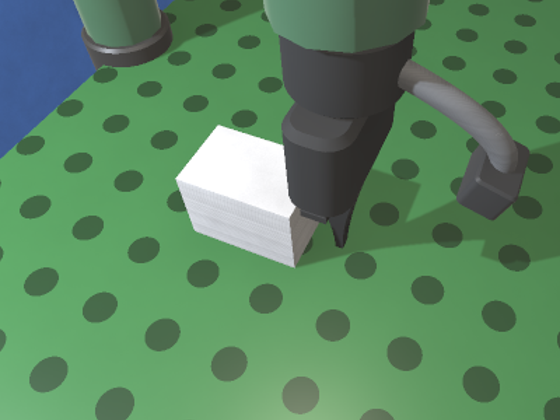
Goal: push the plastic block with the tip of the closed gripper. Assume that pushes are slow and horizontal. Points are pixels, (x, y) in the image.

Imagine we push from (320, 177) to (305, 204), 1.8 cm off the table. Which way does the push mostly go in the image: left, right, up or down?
down

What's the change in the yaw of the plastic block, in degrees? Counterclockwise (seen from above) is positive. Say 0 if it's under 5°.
-18
